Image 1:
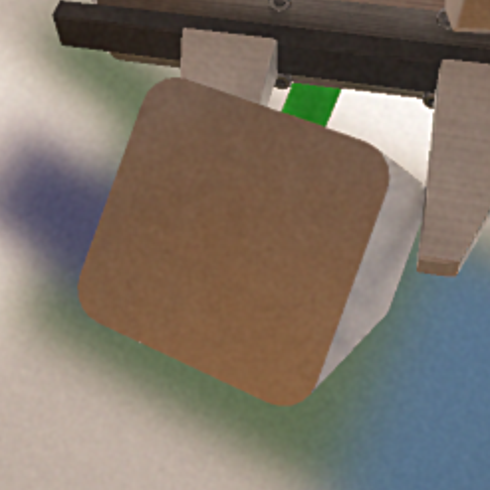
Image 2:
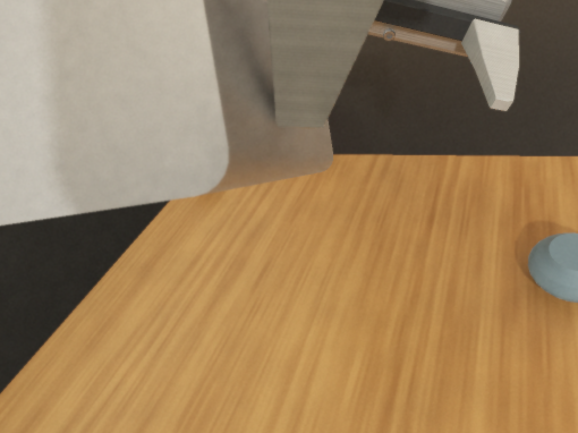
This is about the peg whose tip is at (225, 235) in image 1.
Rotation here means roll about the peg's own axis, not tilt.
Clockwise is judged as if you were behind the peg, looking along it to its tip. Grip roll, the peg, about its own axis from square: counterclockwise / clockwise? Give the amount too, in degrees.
Counterclockwise, 11.5 deg

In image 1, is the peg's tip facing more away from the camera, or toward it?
Toward

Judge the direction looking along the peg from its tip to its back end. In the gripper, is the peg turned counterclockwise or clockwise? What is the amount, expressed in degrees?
Clockwise, 11.5 deg
